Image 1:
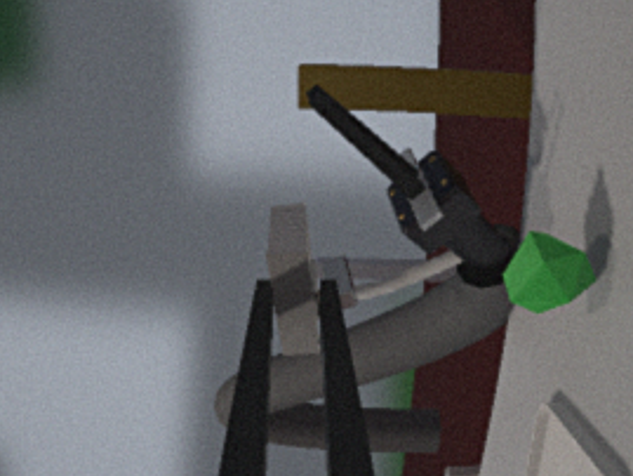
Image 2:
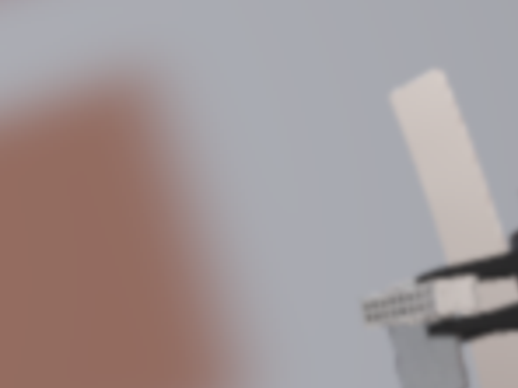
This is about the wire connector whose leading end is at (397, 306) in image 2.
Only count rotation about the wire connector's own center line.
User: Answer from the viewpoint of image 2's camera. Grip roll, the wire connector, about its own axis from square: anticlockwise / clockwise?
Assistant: Clockwise

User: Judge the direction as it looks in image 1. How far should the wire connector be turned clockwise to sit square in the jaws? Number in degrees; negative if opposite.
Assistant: 6
